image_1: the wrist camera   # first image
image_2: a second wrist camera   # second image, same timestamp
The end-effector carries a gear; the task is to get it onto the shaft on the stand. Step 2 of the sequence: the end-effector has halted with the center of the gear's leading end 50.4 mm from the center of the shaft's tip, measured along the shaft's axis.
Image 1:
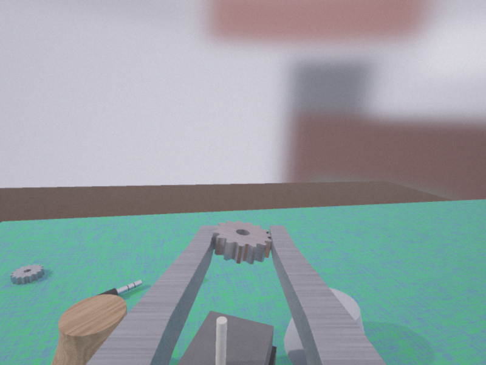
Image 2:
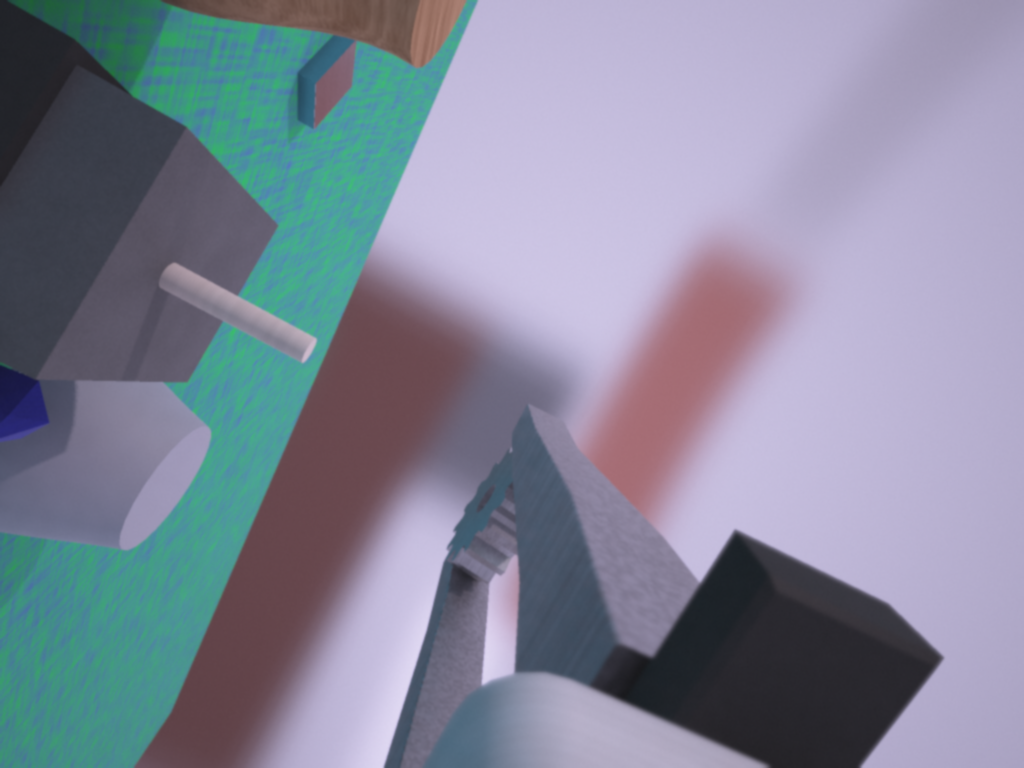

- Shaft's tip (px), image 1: (221, 320)
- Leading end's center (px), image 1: (240, 248)
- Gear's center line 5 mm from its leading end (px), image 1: (241, 239)
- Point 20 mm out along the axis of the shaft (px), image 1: (222, 290)
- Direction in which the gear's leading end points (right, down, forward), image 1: [-0.15, 0.96, 0.23]
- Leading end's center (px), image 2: (485, 498)
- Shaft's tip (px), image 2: (309, 350)
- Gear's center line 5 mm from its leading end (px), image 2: (503, 510)
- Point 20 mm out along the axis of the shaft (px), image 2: (389, 393)
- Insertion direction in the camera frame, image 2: [-0.87, -0.48, -0.11]
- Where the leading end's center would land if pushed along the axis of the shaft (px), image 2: (282, 392)
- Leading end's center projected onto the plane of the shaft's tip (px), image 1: (236, 328)
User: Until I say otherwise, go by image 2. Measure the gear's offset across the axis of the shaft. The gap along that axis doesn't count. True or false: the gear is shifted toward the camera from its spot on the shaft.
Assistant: True
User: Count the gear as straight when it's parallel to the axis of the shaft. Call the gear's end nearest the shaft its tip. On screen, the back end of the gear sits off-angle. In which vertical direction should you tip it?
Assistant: Up
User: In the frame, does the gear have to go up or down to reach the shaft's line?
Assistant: It has to go up in the frame.
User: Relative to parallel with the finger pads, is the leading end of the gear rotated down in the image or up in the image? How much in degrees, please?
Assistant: Up, 9°
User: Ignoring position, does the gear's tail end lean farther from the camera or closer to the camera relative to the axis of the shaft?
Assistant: Farther
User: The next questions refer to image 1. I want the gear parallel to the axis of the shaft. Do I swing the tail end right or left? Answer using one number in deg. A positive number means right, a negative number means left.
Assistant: -6
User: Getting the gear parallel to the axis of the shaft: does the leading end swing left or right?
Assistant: Right
